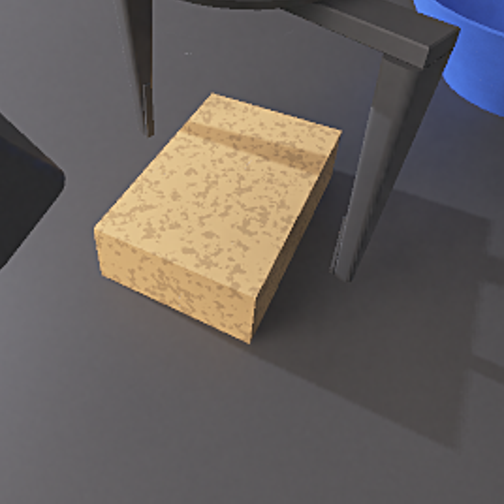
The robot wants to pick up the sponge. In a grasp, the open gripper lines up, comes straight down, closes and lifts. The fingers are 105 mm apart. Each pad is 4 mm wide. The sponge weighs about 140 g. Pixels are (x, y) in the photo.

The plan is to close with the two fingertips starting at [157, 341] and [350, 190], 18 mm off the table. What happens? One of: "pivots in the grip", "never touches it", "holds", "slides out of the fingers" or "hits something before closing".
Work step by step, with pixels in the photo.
Way in: clear.
The fingers overlap it by 10 mm from their tips.
They meet a corner or a slope.
That's too steep for friction to hold.
Answer: slides out of the fingers
